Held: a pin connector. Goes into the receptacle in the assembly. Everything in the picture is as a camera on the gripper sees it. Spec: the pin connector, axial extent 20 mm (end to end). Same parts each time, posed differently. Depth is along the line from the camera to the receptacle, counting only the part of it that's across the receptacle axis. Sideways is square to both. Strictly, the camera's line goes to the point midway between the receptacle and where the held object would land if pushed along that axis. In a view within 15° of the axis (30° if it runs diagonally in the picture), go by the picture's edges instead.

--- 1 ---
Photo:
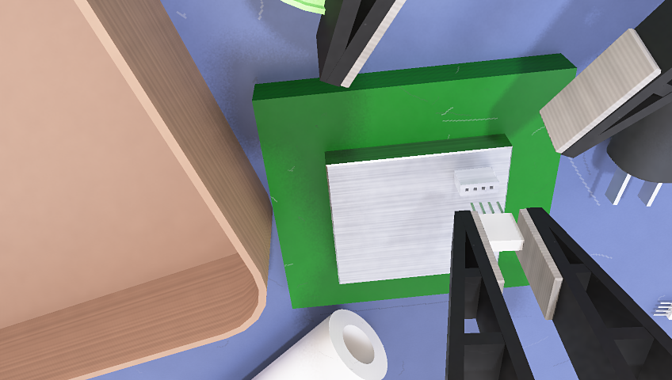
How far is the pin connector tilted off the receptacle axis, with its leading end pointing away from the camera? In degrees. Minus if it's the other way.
3.0
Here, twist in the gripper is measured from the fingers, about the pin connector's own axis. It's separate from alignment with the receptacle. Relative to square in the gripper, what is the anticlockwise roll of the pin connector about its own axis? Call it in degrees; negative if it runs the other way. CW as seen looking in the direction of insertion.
0.0
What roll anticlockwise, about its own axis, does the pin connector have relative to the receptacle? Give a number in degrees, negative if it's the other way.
-2.1
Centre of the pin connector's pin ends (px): [484, 203]
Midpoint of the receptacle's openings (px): [479, 188]

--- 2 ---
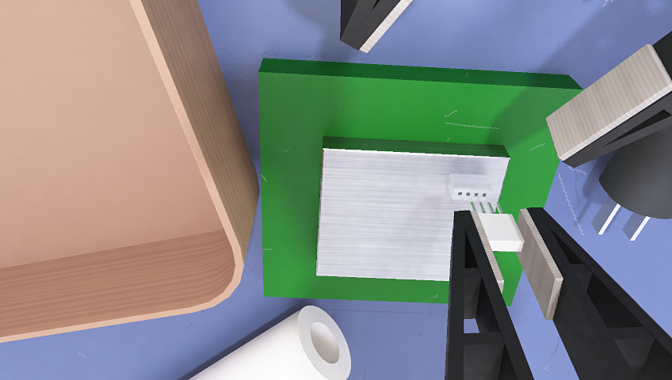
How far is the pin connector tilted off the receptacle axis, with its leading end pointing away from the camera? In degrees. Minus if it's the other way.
0.0
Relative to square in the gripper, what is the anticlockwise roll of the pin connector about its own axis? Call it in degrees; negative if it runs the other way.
-4.4
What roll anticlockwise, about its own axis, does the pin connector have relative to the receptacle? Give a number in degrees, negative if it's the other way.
1.8
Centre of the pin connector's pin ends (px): [484, 203]
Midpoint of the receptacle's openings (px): [472, 194]

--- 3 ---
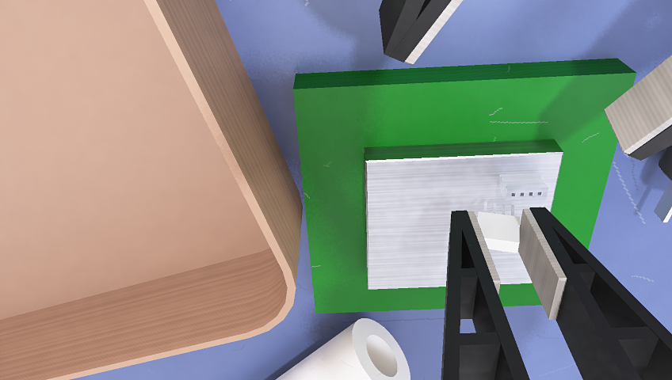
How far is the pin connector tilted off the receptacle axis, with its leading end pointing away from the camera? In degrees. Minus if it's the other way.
9.6
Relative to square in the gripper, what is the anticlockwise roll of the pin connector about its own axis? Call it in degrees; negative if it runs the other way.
-0.2
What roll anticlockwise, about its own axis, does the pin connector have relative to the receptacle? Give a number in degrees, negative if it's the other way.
0.0
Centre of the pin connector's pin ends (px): [499, 204]
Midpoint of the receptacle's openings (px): [526, 194]

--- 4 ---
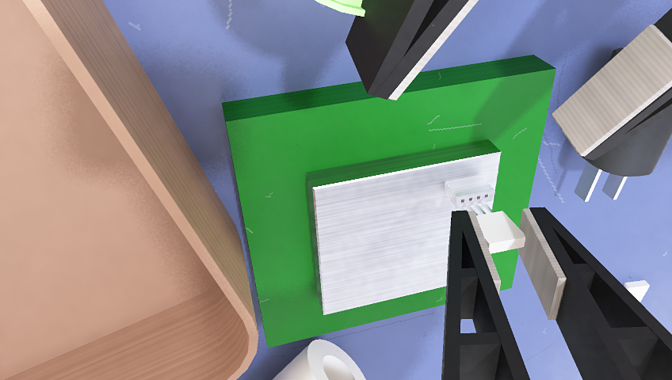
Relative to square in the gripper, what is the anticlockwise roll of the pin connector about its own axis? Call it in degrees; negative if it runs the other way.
-3.4
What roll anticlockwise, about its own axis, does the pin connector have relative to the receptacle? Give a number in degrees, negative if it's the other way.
-3.3
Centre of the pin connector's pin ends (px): [470, 204]
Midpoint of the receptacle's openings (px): [475, 198]

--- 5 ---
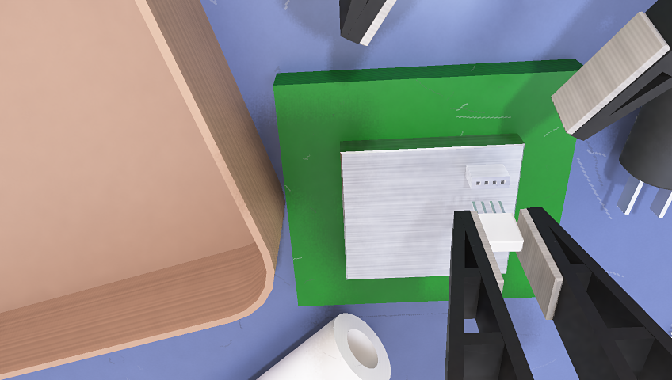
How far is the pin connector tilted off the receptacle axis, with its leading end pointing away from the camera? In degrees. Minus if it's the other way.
-3.0
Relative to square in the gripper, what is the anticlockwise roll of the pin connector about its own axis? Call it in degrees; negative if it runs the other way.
0.1
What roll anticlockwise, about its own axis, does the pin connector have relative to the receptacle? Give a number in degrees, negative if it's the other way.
0.0
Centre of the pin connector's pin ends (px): [486, 202]
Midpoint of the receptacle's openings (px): [490, 182]

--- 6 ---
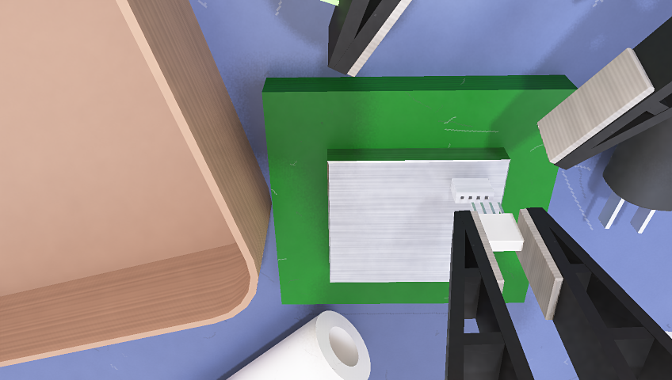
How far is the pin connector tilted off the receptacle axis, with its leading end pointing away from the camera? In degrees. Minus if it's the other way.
0.4
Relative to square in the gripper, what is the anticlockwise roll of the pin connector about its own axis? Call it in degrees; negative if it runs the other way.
-1.5
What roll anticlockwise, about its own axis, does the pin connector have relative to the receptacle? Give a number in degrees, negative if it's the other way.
0.7
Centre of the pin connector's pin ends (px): [485, 203]
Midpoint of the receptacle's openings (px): [474, 197]

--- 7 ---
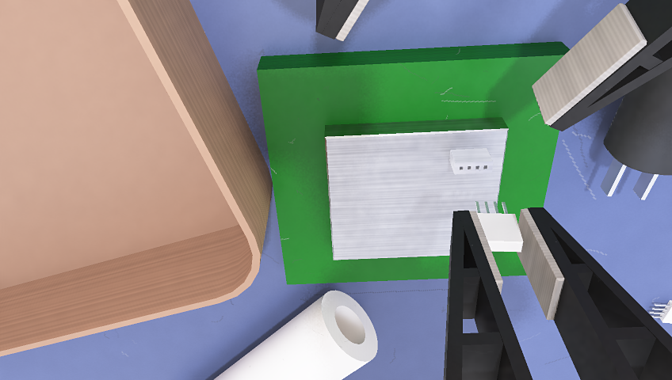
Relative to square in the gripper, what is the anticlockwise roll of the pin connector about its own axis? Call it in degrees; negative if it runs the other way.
0.0
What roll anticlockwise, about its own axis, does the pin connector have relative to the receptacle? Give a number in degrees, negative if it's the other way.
0.0
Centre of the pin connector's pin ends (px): [490, 202]
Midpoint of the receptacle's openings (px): [473, 167]

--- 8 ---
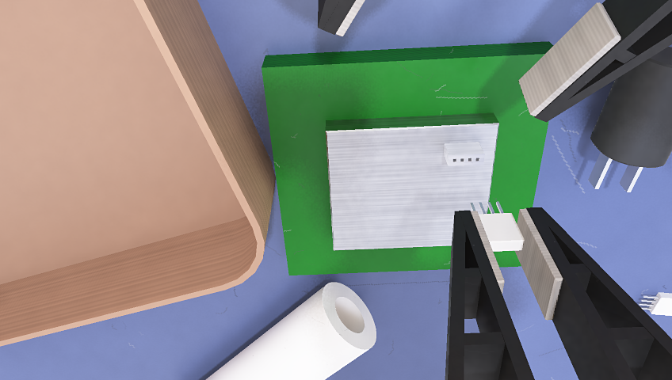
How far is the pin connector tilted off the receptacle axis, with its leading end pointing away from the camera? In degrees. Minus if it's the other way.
0.0
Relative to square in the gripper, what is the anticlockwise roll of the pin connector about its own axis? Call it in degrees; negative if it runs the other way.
0.0
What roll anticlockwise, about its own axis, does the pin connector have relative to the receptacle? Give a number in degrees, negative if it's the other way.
0.0
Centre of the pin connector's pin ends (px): [484, 203]
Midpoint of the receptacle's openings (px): [466, 160]
